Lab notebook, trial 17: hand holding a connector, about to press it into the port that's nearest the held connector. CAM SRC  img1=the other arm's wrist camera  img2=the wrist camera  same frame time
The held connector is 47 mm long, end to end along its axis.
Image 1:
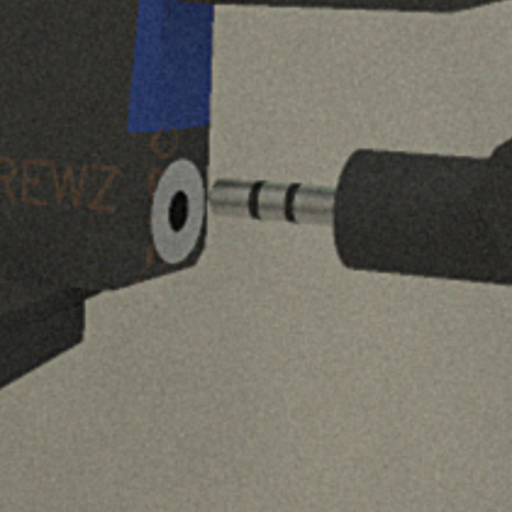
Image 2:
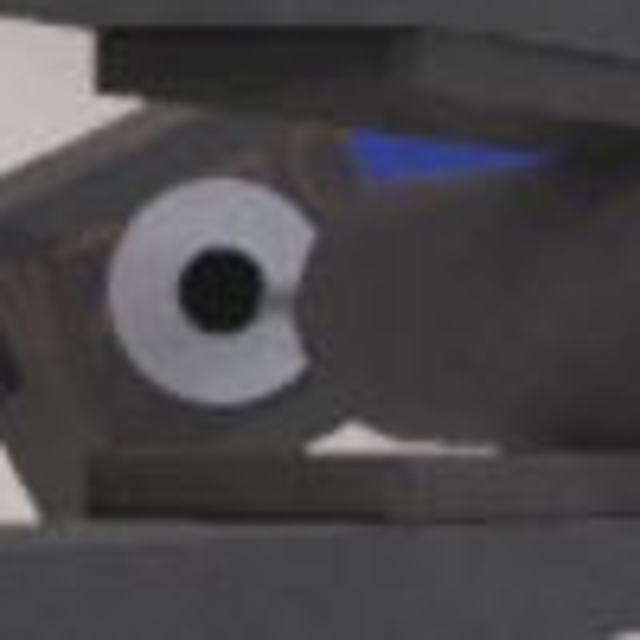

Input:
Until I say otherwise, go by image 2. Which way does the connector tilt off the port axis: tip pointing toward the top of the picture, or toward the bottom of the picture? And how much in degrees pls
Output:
0°
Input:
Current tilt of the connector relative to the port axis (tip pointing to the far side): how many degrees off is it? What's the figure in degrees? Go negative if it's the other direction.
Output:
0
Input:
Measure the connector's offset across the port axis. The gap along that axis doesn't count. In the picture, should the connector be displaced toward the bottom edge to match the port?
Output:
No
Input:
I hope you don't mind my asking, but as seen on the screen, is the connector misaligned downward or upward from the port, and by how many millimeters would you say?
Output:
Downward, 1.1 mm
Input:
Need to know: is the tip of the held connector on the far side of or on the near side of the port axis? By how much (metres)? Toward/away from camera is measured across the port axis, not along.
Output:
0.0020 m to the far side
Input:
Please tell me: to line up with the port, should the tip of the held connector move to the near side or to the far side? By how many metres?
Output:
0.0020 m to the near side
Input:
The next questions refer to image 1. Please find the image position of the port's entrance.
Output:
(178, 211)
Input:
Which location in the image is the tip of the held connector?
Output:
(215, 196)
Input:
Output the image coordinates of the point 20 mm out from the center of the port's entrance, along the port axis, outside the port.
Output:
(383, 229)
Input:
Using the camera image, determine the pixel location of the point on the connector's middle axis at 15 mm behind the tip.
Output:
(367, 209)
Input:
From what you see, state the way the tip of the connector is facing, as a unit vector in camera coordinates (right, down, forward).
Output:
[-0.93, -0.02, 0.36]
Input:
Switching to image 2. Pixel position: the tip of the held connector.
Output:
(295, 313)
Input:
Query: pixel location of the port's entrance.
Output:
(221, 291)
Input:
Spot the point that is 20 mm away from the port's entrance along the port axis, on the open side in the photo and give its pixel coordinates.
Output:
(411, 280)
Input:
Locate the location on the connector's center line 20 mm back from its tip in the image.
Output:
(492, 306)
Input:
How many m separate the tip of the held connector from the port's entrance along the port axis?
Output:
0.0027 m
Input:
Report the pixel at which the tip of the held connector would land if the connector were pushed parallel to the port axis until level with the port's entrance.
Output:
(270, 314)
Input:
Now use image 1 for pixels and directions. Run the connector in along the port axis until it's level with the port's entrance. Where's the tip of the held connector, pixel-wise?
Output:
(188, 193)
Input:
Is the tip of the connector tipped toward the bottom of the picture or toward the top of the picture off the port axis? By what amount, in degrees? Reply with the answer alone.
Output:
0°
